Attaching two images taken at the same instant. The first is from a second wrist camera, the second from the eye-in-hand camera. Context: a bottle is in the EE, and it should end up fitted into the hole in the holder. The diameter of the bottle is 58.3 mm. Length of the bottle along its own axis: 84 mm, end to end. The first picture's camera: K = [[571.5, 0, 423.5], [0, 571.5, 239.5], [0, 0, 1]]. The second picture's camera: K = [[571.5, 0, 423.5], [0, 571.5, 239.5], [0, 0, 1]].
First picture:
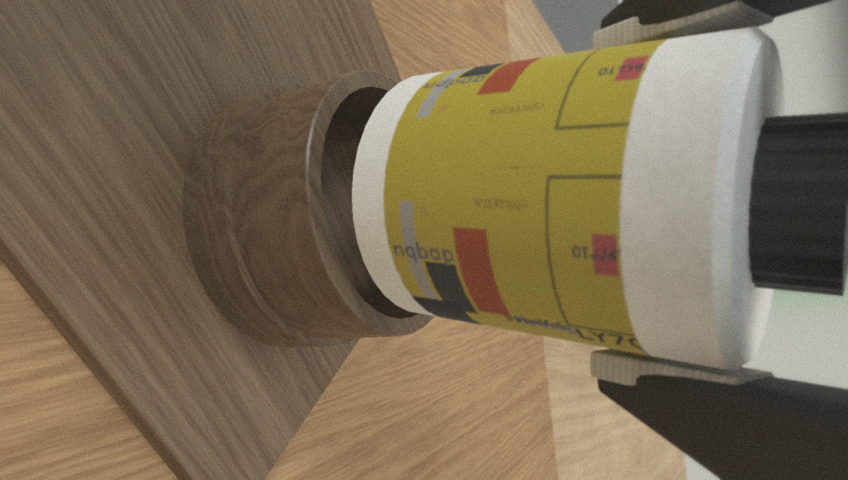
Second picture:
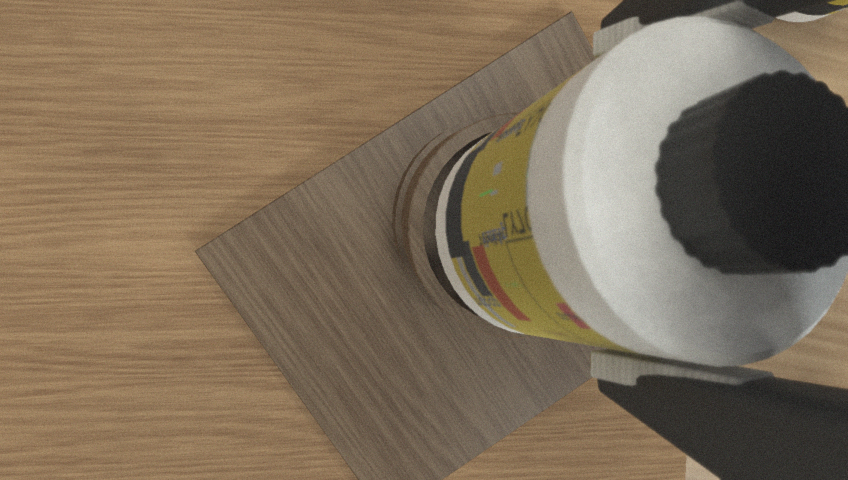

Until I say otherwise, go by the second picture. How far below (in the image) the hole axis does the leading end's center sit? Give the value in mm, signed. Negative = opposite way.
0.1
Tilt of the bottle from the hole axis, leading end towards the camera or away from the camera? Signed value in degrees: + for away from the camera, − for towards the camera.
-5.4
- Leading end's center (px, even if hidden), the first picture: (429, 195)
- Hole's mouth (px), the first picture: (397, 202)
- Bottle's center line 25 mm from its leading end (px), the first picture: (518, 197)
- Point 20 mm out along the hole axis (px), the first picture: (466, 190)
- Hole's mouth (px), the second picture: (521, 227)
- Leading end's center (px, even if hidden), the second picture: (532, 230)
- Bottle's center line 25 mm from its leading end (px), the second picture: (578, 219)
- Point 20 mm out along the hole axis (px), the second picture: (543, 232)
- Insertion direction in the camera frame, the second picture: [-0.13, -0.10, 0.99]
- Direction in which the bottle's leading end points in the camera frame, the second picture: [-0.26, 0.09, 0.96]
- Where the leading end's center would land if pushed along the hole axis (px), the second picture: (521, 227)
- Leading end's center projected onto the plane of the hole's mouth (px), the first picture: (396, 201)
